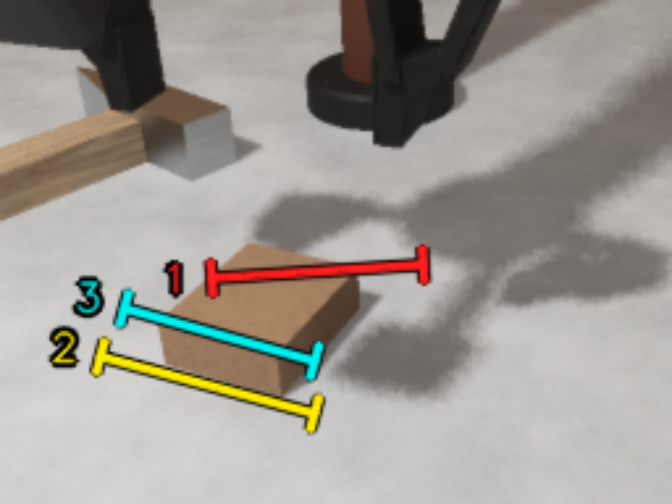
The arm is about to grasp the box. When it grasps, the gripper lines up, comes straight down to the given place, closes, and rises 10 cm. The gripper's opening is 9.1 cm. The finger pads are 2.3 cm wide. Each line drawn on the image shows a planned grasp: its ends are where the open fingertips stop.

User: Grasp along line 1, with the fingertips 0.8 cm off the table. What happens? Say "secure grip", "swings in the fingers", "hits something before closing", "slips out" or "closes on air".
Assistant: slips out
